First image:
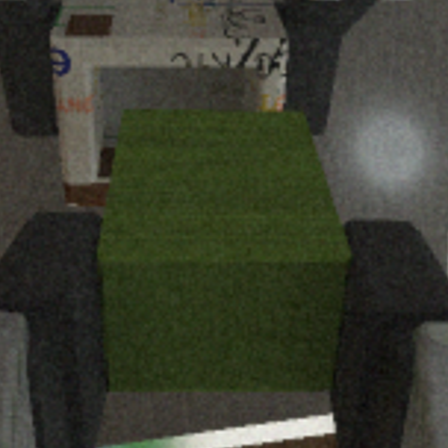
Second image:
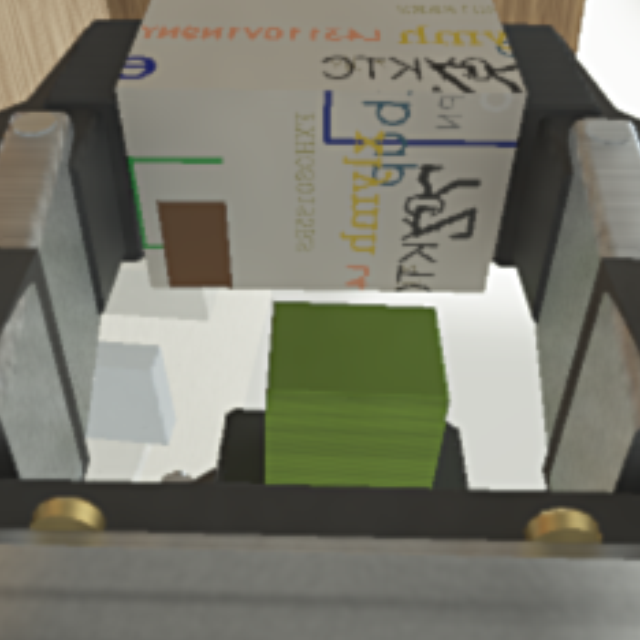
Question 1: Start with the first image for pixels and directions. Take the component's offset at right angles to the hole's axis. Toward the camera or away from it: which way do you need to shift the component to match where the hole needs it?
Away
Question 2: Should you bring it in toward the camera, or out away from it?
Out away from it
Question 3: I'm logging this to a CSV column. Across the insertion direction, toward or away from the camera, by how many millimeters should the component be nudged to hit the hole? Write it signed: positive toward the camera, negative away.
-3
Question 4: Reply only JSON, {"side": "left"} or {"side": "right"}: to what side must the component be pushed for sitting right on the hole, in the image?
{"side": "left"}
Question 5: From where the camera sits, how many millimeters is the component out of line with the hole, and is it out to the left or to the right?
7 mm, to the right
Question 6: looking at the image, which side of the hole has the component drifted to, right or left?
right
